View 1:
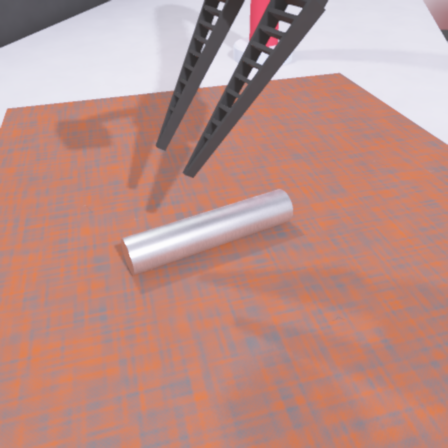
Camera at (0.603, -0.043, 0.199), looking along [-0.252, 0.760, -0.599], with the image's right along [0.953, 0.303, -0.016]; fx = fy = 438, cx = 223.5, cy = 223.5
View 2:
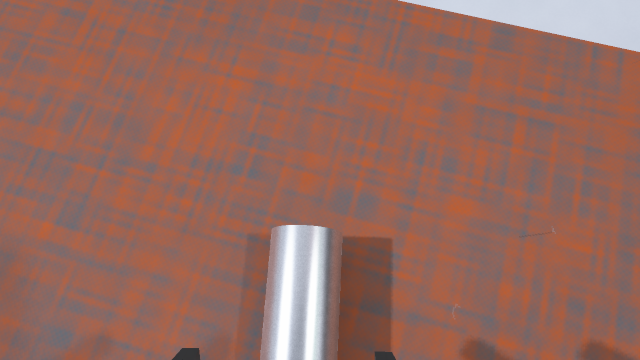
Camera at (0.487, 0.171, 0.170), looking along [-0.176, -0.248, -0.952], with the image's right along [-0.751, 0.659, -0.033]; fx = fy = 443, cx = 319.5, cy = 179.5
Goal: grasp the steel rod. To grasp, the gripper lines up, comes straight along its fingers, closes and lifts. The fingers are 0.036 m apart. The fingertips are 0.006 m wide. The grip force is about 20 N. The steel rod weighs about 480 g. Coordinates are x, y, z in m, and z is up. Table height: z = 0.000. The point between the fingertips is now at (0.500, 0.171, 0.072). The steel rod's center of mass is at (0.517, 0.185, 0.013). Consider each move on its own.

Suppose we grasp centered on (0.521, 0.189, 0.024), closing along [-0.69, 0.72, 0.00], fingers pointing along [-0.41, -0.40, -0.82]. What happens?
It slips out of the fingers as they lift.

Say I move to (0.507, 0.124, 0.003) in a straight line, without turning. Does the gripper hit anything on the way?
Yes

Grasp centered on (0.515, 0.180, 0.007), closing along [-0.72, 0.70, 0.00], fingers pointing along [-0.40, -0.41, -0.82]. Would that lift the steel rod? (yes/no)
yes
